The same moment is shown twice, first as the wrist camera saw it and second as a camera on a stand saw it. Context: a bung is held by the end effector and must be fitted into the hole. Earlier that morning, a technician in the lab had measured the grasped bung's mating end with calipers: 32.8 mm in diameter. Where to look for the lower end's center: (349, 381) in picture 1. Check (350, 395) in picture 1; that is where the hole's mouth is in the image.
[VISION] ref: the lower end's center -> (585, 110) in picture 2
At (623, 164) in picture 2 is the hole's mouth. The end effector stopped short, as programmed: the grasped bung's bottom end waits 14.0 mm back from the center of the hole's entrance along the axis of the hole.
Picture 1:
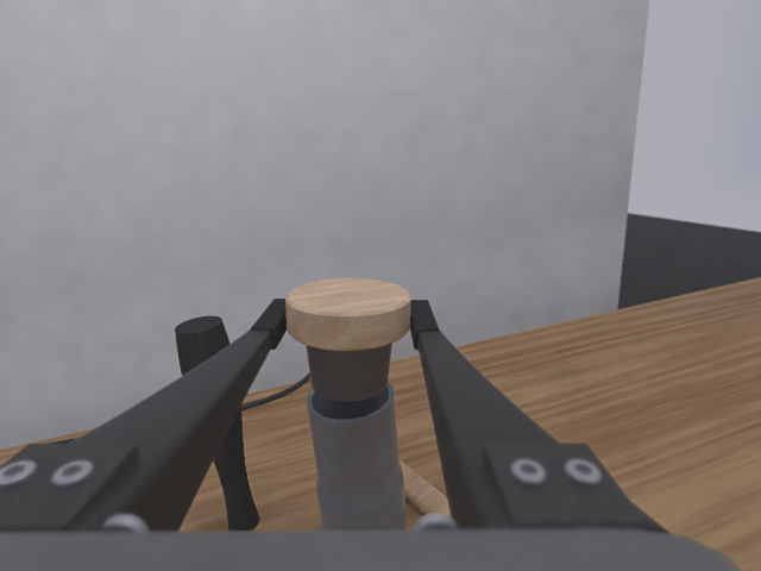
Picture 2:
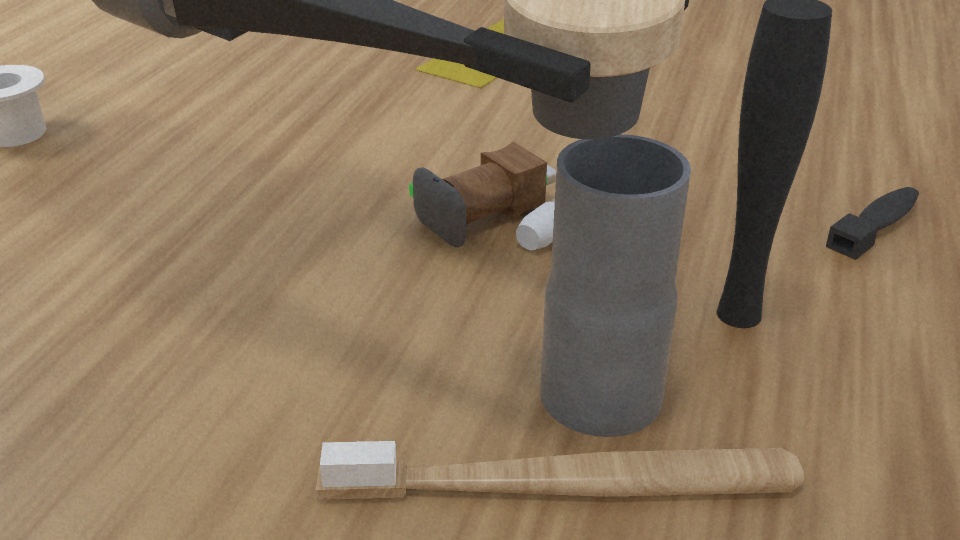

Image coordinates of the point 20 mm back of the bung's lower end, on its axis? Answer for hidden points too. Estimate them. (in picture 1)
(349, 333)
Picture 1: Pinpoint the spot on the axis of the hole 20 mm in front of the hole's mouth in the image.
(345, 353)
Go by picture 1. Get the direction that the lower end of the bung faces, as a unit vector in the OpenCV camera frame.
[-0.01, 0.96, 0.26]
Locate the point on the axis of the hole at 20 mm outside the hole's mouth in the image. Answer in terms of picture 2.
(629, 99)
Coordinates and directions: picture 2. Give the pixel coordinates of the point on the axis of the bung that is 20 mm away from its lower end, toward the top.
(590, 45)
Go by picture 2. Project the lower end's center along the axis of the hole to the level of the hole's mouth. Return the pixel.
(582, 155)
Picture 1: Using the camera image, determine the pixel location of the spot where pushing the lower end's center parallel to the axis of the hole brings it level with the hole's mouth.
(353, 411)
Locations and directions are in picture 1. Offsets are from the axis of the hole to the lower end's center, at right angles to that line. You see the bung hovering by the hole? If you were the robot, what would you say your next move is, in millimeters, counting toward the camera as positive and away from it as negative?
-12.3 mm
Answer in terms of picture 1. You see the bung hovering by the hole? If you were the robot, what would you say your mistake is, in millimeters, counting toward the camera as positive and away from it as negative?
+12.3 mm
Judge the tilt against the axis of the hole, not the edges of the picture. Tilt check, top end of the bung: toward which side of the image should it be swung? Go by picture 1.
Left
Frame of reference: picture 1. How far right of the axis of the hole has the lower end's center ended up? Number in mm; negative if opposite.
+0.4
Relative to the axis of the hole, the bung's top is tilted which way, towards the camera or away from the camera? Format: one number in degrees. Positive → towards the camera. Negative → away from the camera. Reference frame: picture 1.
-2.1
